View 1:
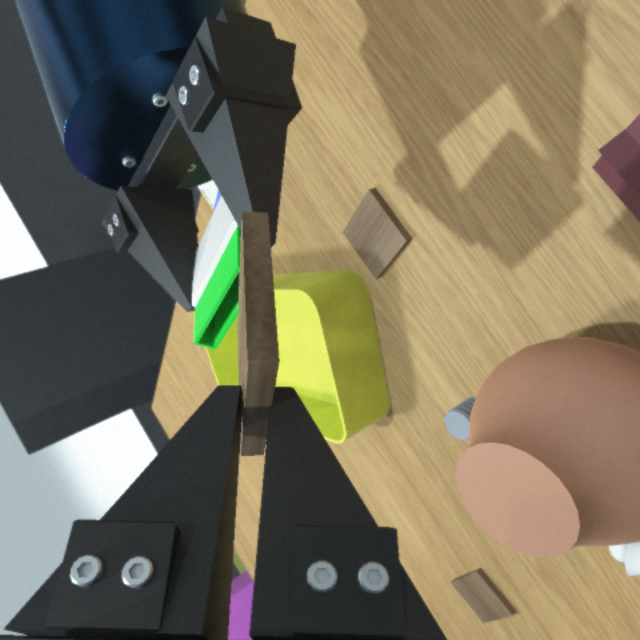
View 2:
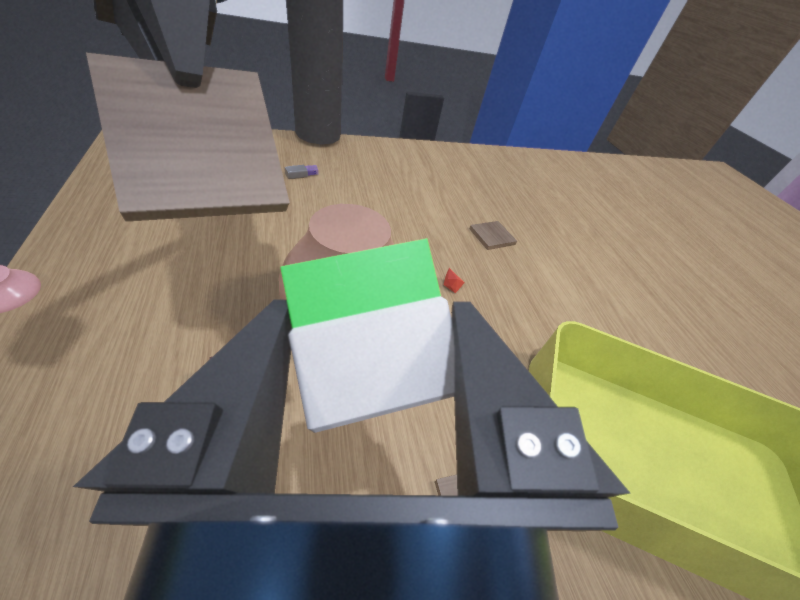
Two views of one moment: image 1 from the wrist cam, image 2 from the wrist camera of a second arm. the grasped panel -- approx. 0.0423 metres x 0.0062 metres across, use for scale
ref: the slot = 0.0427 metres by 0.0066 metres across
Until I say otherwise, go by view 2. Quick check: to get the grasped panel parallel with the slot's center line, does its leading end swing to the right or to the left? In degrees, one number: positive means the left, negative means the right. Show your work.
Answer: Leading end at (213, 212)
30 mm back along its center line: (191, 115)
If it were straight, that would be at (195, 114)
The difference has a component of 4.0 px to the left
At about 3.76 px/mm, that's 4.0 / 3.76 = 1.1 mm
Its back end leans asin(1.1 / 30) = 2° that way, so its leading end points to the right
Answer: 2
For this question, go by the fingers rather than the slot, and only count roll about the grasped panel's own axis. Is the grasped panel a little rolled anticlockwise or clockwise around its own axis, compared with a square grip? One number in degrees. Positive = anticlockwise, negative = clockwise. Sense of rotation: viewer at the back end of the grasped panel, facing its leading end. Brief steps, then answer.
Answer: Across its leading end, its midline runs from (122, 217) to (288, 207)
Square in the fingers, that would run from (120, 213) to (286, 211)
So it's rolled about 7° clockwise
Answer: -7
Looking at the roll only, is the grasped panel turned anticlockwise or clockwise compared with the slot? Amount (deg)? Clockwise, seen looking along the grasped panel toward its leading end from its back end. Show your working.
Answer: Across its leading end, its midline runs from (122, 217) to (288, 207)
Matched to the slot, that would run from (134, 227) to (287, 197)
So it's rolled about 21° anticlockwise
Answer: 21° anticlockwise
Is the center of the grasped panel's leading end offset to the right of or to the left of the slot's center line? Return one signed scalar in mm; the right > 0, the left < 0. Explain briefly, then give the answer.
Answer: Leading end at (213, 212), slot at (356, 255)
Gap along the axis ≈ 18.8 mm
Pushed straight in, it lands at (225, 275)
Its miss has a component of 131.5 px to the left
Scale that way ≈ 3.47 px/mm
Offset = 131.5 / 3.47 = 37.9 mm
Answer: -37.9
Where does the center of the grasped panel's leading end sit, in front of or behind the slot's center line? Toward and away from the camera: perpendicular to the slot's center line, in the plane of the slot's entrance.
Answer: in front
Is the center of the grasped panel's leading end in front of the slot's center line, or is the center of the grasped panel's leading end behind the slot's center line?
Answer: in front
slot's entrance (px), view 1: (225, 312)
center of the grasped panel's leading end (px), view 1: (250, 277)
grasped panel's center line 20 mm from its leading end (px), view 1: (253, 334)
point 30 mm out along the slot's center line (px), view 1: (224, 383)
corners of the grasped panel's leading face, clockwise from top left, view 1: (241, 210), (268, 212), (257, 328), (237, 327)
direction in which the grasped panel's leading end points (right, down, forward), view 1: [-0.08, -0.86, 0.51]
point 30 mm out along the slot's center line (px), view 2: (336, 166)
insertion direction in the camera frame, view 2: [0.22, 0.97, -0.08]
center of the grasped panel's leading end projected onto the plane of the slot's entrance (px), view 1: (249, 230)
